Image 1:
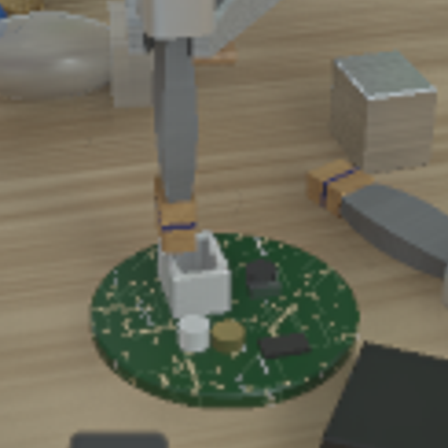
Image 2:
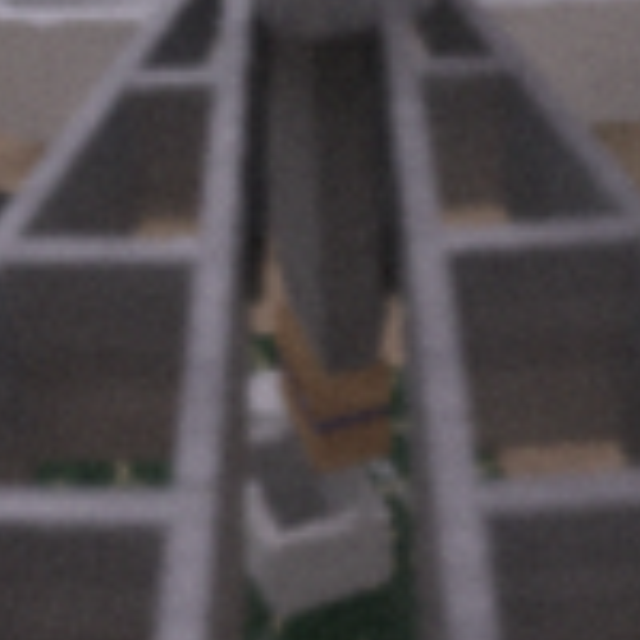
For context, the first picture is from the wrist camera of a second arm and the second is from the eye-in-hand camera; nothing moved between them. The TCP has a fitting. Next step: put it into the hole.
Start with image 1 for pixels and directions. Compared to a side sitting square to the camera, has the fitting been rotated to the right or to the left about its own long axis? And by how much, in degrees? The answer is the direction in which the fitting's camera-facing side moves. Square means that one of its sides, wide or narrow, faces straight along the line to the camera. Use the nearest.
Unclear from this view: probably between 9.0° left and 20.0° right. A closer look or another angle would help.
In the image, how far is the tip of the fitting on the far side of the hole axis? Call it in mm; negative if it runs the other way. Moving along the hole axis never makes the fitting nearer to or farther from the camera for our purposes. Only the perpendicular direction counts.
-1.0
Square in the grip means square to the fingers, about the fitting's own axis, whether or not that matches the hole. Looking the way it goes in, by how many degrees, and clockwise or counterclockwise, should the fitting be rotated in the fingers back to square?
It should be rotated 18.4° clockwise back to square.
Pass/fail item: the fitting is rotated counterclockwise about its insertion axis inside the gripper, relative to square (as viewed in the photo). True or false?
True
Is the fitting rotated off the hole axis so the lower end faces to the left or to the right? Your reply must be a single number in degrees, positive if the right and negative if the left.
-0.1
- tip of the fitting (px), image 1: (175, 239)
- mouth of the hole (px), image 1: (193, 253)
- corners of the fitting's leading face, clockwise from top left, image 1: (156, 226), (187, 224), (195, 251), (163, 254)
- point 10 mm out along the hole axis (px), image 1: (193, 210)
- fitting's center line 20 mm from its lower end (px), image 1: (175, 147)
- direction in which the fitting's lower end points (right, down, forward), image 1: [0.03, 0.88, 0.47]
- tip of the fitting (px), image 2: (333, 428)
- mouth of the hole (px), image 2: (297, 474)
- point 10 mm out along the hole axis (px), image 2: (293, 394)
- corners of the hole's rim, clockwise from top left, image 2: (236, 446), (311, 423), (360, 504), (282, 530)
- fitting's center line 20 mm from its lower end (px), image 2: (327, 252)
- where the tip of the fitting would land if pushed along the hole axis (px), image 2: (334, 461)
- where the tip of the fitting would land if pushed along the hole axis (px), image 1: (175, 256)
